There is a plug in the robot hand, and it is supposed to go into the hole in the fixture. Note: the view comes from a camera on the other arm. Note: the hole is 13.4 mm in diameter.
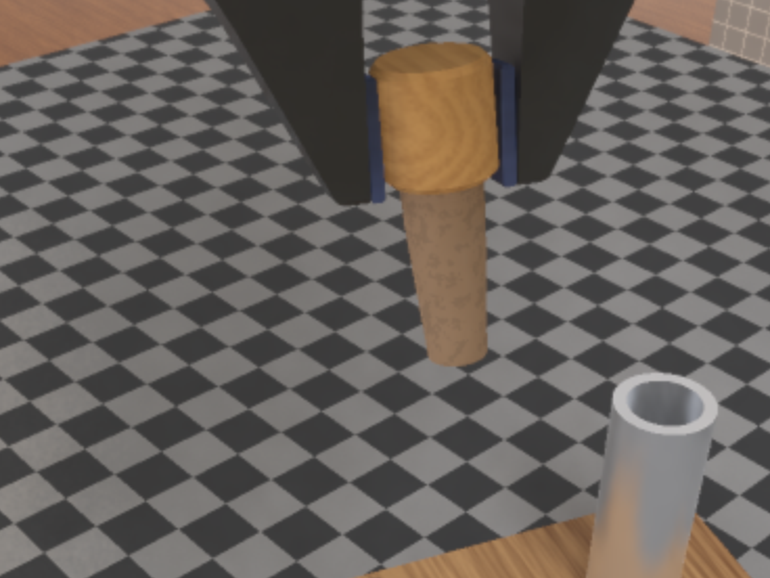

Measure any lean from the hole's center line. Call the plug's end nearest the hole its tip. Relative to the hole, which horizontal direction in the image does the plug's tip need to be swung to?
Left
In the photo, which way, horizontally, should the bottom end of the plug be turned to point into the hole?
Left
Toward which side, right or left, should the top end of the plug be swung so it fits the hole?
right
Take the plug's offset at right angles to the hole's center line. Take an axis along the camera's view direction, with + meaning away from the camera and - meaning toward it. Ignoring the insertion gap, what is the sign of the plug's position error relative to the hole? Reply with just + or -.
-
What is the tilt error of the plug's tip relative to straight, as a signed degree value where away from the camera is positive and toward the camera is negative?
-5°
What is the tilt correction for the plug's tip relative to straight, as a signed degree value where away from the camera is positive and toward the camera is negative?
+5°
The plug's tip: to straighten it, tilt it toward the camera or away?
Away, by 5°.
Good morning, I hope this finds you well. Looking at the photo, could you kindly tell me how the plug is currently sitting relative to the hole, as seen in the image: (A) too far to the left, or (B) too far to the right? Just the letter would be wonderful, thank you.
A
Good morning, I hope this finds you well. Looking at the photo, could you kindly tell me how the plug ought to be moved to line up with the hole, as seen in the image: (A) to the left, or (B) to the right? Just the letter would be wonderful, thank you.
B
